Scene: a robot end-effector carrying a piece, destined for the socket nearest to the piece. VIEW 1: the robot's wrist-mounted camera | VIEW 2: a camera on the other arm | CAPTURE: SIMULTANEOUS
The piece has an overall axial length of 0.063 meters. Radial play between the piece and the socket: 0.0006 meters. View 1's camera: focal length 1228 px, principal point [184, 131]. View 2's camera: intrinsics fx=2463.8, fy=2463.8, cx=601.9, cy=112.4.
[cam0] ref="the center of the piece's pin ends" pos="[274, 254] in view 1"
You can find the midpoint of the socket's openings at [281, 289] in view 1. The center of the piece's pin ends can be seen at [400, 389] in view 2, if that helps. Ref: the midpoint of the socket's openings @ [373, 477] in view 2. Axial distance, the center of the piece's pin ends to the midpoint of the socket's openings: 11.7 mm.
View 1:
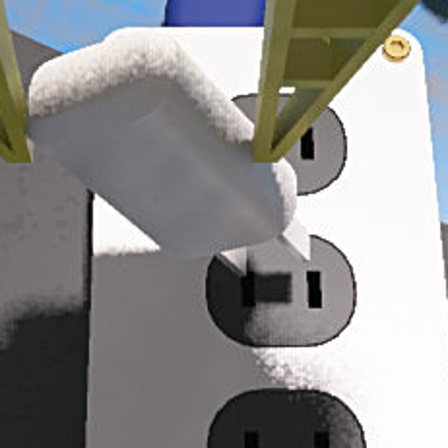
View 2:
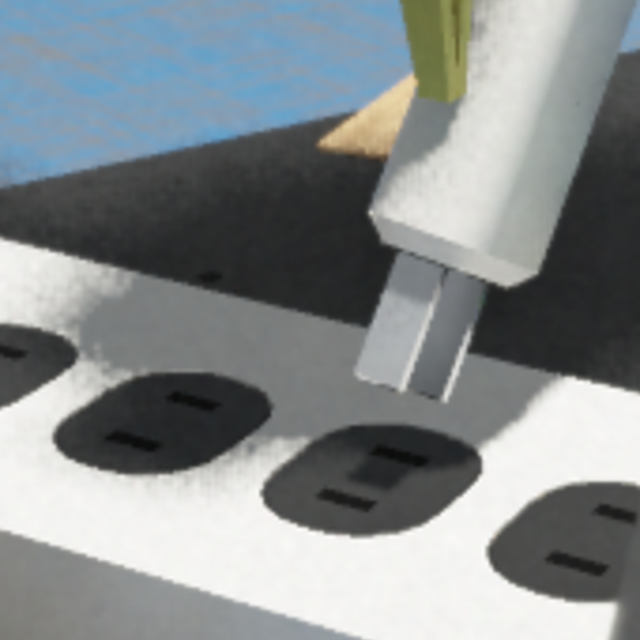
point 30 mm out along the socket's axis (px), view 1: [294, 230]
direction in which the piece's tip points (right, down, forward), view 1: [0.49, 0.49, 0.72]
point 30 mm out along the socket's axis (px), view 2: [372, 251]
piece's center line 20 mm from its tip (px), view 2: [457, 234]
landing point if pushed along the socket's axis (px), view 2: [400, 475]
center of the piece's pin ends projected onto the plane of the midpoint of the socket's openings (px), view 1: [270, 275]

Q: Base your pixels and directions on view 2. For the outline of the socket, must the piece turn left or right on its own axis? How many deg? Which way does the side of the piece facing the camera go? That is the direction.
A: 0°

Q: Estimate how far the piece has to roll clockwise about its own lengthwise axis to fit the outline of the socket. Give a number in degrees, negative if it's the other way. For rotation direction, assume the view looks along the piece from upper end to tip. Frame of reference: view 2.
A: 0

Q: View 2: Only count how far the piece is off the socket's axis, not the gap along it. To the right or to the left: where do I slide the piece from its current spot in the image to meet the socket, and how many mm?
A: To the left, 3 mm

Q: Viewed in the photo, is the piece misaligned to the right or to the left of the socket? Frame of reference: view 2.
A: Right

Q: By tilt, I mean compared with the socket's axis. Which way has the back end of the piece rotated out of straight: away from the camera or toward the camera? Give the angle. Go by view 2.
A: Away from the camera, 23°

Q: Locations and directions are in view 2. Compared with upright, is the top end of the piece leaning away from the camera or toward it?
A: away

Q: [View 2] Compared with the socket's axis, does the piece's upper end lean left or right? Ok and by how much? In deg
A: 21° right

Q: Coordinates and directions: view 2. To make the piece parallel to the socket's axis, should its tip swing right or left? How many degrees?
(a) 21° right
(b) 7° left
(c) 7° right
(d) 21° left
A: a
